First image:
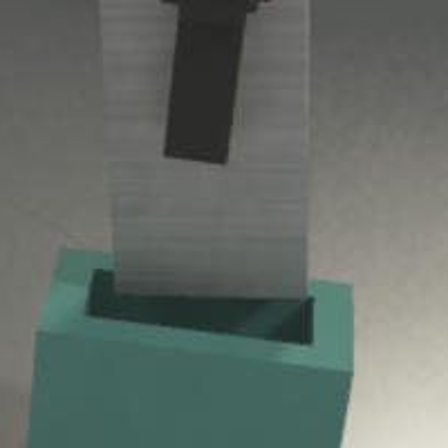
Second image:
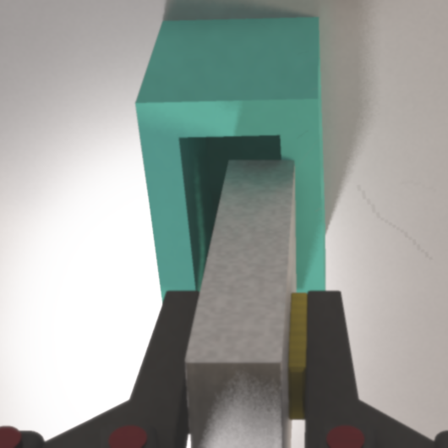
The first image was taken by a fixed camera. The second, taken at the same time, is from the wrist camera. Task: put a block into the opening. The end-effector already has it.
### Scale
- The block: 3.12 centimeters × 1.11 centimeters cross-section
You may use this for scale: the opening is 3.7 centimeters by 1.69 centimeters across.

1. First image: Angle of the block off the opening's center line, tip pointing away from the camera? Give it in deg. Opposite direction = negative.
0

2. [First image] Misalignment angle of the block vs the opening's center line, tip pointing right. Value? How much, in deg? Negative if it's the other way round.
8

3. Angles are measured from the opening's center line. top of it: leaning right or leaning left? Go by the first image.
left

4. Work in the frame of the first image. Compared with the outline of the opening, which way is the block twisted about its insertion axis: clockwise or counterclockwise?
It's twisted clockwise.

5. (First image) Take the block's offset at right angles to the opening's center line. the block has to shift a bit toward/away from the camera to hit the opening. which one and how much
toward, 5 mm

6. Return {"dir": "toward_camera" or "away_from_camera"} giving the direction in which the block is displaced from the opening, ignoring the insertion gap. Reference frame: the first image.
{"dir": "away_from_camera"}
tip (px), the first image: (212, 281)
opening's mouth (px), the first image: (200, 306)
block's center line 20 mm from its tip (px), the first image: (210, 170)
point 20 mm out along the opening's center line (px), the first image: (214, 196)
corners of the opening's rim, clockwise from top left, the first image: (94, 268), (314, 296), (312, 346), (82, 316)
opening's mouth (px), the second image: (237, 229)
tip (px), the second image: (263, 243)
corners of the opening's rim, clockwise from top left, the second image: (178, 137), (280, 134), (289, 312), (198, 314)
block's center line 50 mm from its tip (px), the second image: (244, 410)
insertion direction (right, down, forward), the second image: [0.00, -0.53, 0.85]
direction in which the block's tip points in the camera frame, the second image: [0.00, -0.41, 0.91]
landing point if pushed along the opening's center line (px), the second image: (264, 236)
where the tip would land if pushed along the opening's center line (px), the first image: (211, 293)

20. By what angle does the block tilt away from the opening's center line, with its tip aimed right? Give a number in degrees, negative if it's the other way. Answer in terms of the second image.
1

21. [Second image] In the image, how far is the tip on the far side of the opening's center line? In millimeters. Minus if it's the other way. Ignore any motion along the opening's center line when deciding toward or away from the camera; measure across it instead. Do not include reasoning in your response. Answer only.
1

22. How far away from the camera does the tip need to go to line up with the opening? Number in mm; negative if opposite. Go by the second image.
-1
